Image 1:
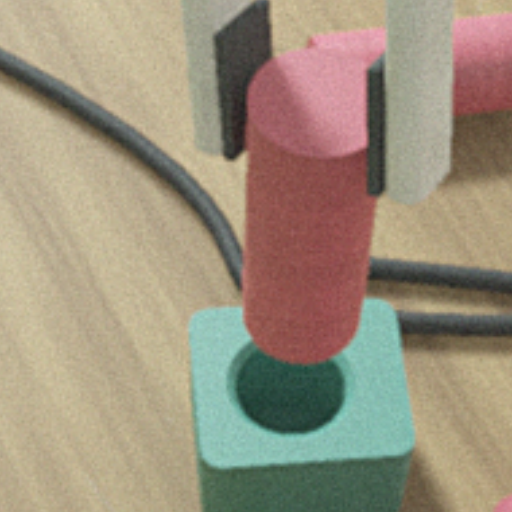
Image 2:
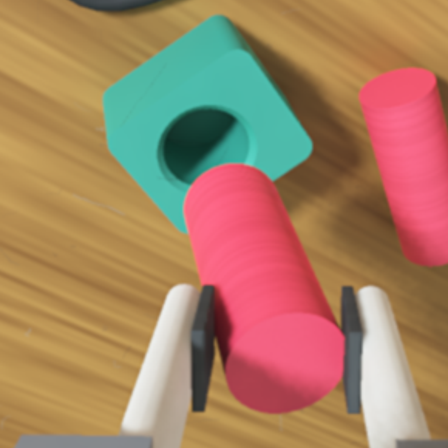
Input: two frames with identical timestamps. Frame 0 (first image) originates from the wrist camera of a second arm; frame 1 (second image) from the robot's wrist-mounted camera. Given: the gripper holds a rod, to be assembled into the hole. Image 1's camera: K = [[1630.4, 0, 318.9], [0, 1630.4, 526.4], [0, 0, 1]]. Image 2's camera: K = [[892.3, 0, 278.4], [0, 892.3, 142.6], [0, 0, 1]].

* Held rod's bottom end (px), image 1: (301, 313)
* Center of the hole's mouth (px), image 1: (290, 383)
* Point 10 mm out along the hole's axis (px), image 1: (293, 356)
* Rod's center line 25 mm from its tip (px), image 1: (308, 232)
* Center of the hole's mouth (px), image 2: (207, 151)
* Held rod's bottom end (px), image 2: (231, 206)
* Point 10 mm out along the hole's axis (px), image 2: (213, 168)
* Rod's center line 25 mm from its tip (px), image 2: (251, 263)
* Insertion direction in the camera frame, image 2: [-0.22, -0.43, 0.88]
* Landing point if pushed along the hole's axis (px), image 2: (213, 155)
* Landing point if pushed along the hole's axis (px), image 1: (295, 390)
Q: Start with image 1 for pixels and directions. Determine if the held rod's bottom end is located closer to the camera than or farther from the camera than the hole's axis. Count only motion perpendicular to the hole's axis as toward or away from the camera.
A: Closer
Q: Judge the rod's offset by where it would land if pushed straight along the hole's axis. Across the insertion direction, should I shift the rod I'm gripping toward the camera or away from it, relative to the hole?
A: I should shift it away from the camera.
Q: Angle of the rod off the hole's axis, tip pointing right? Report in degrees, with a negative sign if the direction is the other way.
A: 0
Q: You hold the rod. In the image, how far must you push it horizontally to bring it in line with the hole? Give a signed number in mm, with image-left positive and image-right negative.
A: +1.0 mm
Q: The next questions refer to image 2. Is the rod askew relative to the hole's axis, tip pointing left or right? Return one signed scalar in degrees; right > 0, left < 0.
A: 0
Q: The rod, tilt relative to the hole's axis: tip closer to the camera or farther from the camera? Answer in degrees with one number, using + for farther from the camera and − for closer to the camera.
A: 0
